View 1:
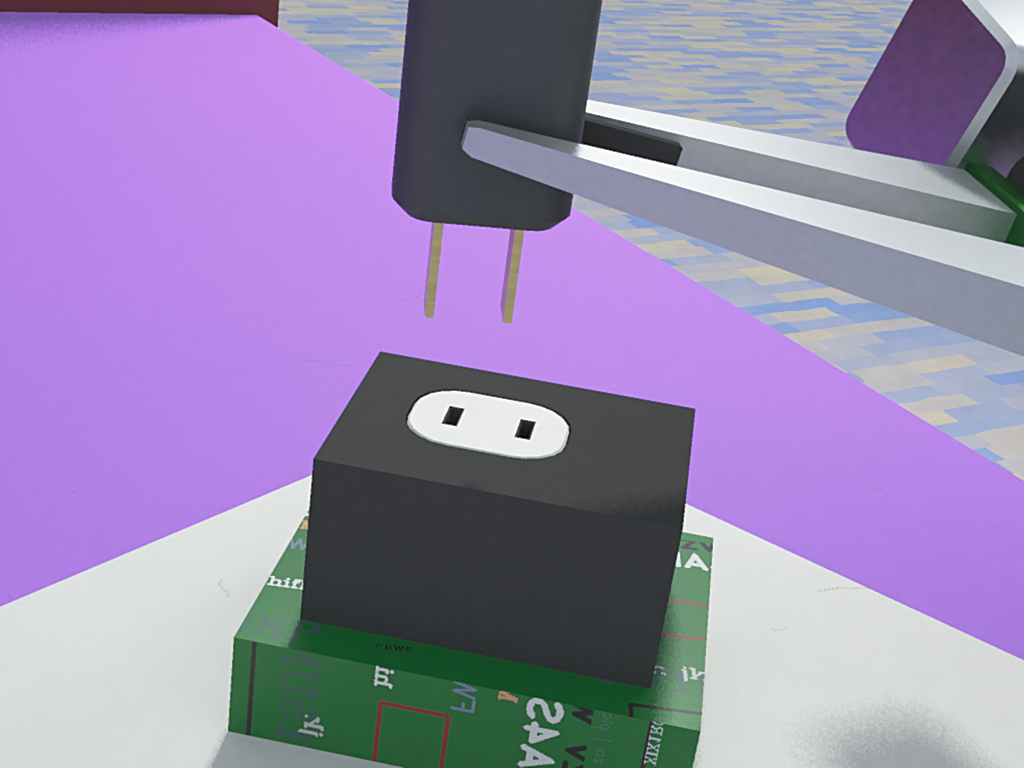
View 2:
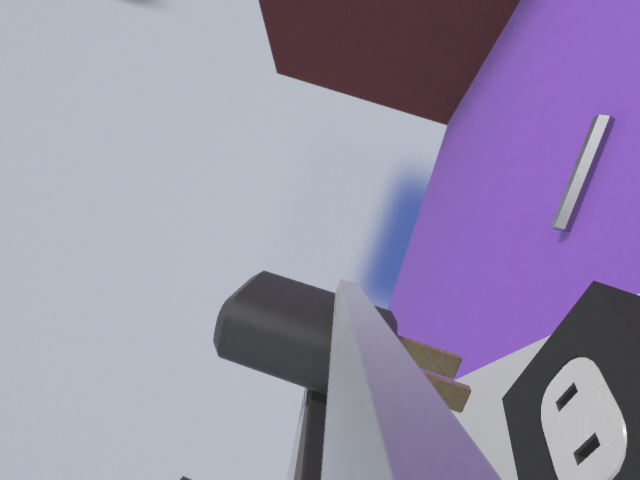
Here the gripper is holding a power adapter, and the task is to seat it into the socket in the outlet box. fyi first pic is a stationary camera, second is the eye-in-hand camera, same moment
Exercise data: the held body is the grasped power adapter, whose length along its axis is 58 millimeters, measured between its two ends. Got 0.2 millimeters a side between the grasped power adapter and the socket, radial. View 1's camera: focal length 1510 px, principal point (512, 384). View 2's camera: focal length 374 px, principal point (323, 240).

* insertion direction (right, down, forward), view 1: [-0.13, 0.90, 0.41]
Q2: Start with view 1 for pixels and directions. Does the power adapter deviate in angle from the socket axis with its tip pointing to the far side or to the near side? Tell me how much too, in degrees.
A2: far side, 2.7°
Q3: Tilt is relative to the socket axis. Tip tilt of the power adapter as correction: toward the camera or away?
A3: As correction, the tip should be tilted 2.7° toward the camera.
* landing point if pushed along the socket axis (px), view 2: (553, 416)
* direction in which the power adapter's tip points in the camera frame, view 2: [0.95, 0.29, -0.12]
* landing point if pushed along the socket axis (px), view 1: (452, 431)
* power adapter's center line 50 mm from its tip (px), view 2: (266, 317)
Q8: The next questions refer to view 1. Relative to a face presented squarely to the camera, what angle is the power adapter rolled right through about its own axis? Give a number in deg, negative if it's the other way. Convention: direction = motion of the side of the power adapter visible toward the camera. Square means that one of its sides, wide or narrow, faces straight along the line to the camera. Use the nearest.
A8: 5.8
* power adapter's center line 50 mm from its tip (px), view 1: (504, 8)
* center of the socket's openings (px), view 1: (489, 422)
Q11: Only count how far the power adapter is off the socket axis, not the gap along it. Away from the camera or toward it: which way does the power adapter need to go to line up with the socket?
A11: away
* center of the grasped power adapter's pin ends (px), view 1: (467, 313)
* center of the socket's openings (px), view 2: (575, 421)
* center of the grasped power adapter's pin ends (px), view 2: (462, 382)
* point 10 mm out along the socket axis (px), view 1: (496, 370)
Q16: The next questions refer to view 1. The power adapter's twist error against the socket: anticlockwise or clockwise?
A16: The twist error is anticlockwise.
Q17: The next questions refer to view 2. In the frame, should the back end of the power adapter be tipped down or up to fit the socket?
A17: up
